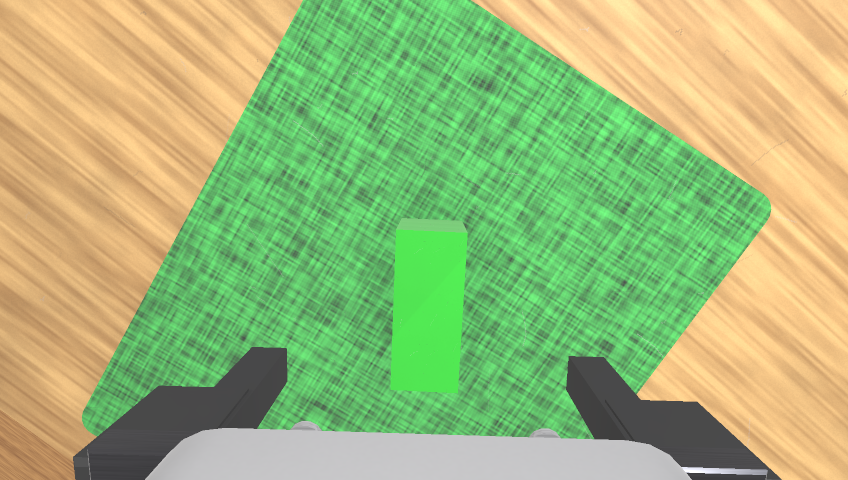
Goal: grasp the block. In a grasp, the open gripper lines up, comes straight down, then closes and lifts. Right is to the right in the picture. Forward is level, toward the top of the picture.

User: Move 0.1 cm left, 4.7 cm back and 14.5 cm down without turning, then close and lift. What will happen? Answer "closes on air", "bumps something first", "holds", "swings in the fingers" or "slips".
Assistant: holds

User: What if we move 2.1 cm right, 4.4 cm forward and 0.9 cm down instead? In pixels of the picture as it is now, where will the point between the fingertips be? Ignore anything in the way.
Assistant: (509, 195)

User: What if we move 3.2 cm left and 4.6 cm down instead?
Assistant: (337, 310)

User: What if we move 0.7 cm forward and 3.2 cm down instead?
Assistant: (427, 304)

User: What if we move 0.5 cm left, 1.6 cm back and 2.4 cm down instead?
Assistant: (412, 381)
